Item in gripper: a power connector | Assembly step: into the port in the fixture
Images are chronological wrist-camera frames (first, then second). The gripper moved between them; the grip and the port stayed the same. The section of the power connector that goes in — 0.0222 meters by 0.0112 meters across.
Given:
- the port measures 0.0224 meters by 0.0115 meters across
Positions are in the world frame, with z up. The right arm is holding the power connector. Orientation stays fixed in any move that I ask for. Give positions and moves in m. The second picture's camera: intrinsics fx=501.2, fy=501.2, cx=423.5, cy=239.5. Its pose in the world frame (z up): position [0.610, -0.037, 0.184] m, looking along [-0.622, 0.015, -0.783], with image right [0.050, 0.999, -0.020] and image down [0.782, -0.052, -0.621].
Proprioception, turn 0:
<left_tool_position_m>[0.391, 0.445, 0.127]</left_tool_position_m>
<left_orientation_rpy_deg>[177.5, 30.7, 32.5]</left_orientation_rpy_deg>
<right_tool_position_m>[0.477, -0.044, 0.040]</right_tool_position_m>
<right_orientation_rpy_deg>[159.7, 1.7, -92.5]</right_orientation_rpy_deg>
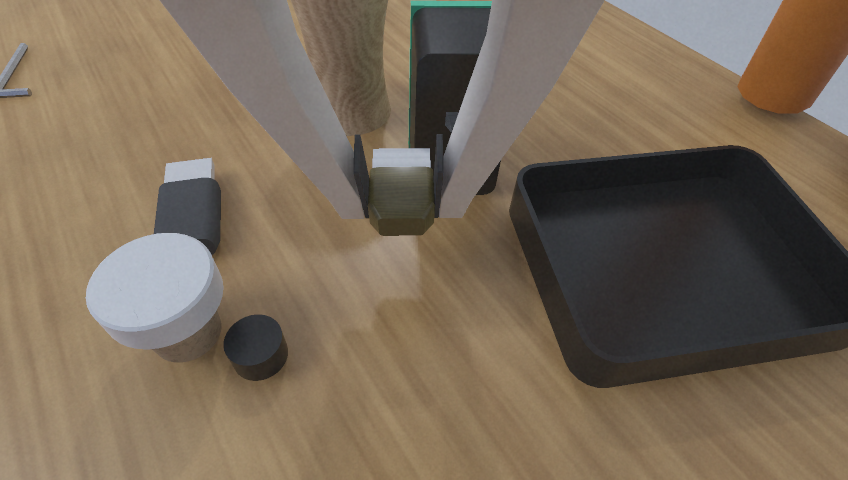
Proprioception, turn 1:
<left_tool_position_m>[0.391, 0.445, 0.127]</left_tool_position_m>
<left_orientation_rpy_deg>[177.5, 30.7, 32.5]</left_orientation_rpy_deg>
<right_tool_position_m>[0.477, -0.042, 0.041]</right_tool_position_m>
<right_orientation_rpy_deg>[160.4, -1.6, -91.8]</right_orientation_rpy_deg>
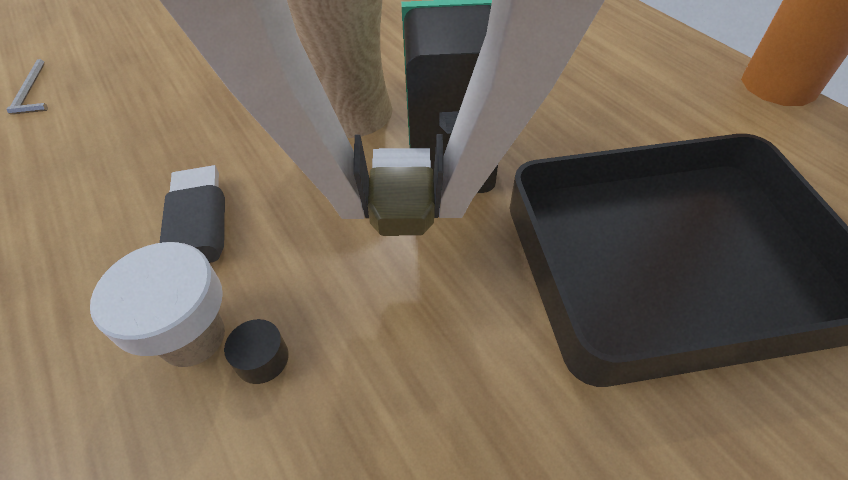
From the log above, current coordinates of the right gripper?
[0.477, -0.042, 0.041]

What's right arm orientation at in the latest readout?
[160.4, -1.6, -91.8]

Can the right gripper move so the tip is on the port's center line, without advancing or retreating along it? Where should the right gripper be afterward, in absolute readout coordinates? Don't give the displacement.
[0.477, -0.014, 0.040]

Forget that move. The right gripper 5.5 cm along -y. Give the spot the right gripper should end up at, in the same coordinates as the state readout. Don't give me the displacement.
[0.477, -0.097, 0.041]

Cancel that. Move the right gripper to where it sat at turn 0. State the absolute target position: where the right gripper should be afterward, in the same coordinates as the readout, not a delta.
[0.477, -0.044, 0.040]
